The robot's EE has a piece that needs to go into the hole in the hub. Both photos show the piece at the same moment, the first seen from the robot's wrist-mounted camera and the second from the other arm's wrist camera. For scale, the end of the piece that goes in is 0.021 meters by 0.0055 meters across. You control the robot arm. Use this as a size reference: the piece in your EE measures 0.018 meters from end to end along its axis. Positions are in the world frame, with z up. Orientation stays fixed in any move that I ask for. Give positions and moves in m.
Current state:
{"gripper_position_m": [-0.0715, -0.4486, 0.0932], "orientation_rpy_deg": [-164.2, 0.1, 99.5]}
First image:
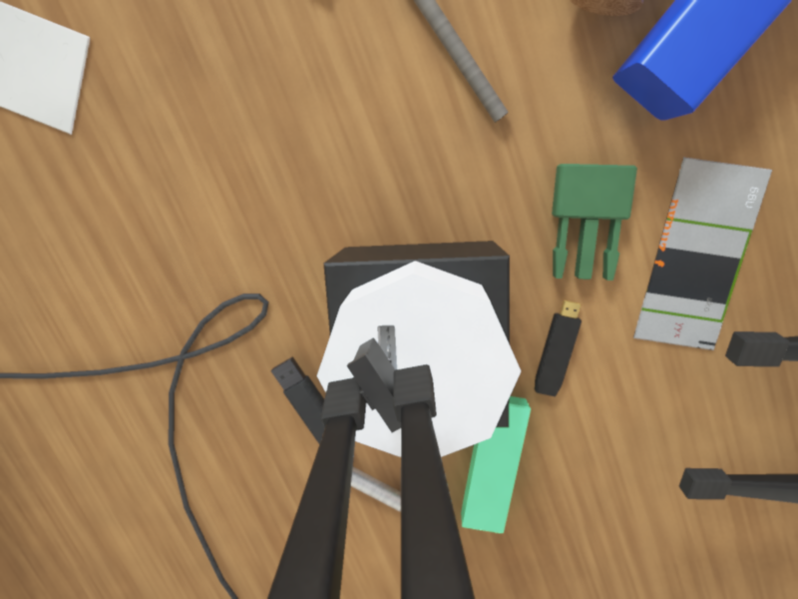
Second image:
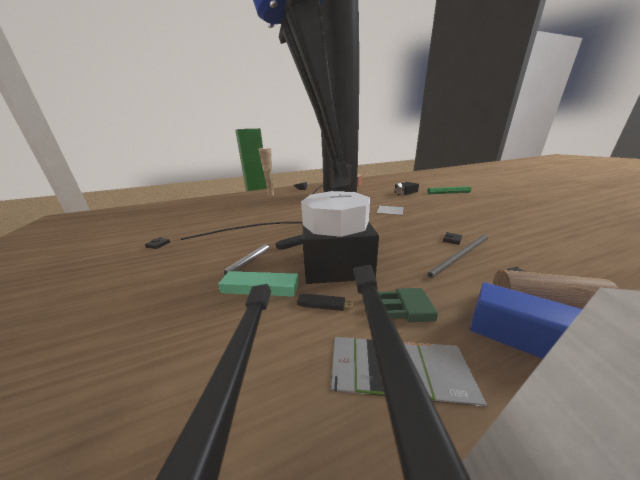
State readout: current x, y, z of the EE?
[-0.0715, -0.4486, 0.0932]
